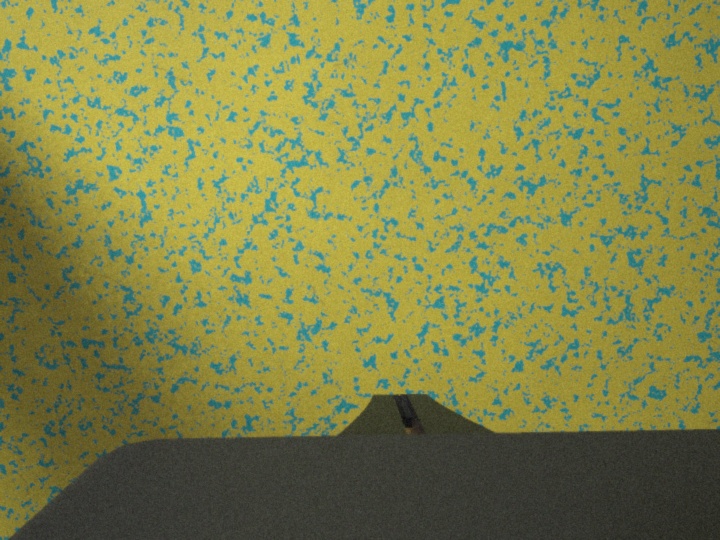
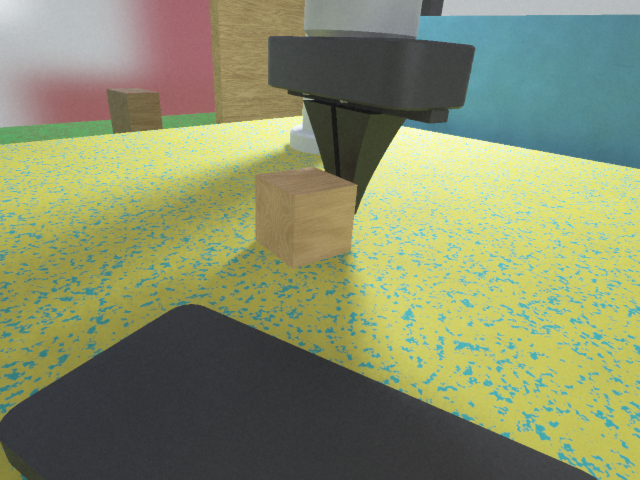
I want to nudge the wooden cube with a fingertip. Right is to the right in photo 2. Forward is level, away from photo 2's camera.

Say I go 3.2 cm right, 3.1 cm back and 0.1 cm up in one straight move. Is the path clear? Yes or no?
Yes
